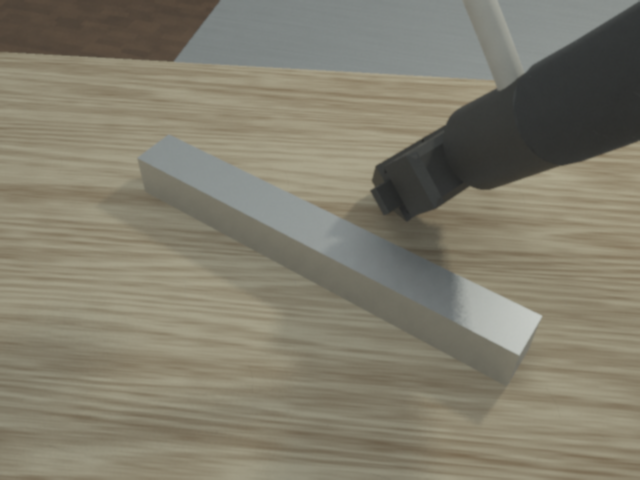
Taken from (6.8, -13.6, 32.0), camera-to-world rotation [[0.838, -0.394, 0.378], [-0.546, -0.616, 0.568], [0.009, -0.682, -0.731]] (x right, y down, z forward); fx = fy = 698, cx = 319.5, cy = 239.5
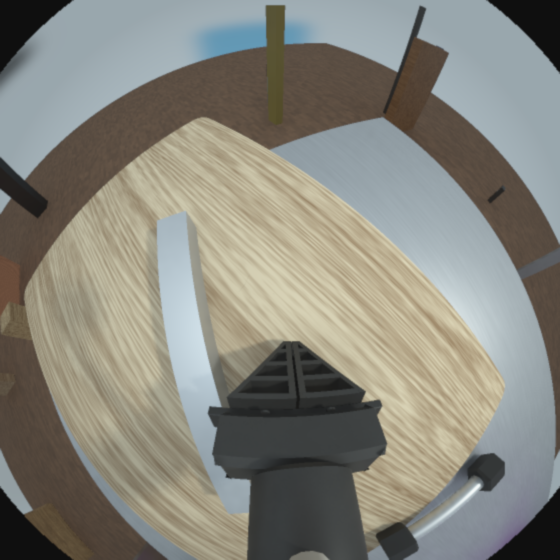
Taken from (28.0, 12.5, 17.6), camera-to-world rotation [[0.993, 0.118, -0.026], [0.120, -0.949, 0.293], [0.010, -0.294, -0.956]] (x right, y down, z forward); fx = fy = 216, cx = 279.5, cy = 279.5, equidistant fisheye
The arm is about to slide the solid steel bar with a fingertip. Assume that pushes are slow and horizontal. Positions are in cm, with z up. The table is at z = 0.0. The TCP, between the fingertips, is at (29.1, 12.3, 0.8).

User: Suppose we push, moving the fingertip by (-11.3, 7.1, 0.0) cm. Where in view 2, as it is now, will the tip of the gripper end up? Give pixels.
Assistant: (177, 250)

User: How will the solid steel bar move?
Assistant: It slides, and turns counterclockwise by about 15° (seen from above).

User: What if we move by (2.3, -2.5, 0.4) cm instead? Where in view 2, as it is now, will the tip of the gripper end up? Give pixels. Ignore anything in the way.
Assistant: (317, 384)
